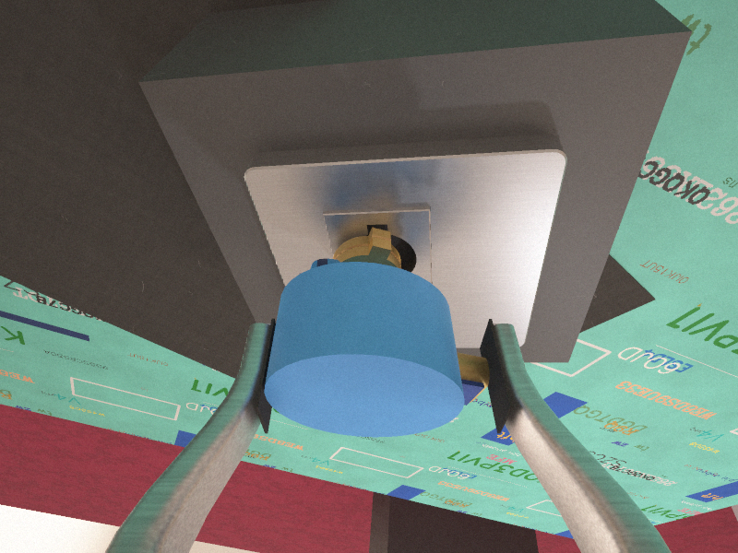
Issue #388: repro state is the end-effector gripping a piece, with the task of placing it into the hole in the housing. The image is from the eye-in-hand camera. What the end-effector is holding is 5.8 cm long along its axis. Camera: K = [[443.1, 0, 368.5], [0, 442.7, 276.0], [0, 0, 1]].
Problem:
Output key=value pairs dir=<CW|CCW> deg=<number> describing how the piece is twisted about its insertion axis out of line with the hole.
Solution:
dir=CW deg=24.9
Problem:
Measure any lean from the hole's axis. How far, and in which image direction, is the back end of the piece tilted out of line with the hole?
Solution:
4.7° to the right
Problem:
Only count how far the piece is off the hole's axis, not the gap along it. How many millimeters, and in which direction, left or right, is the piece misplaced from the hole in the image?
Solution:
5.6 mm, left
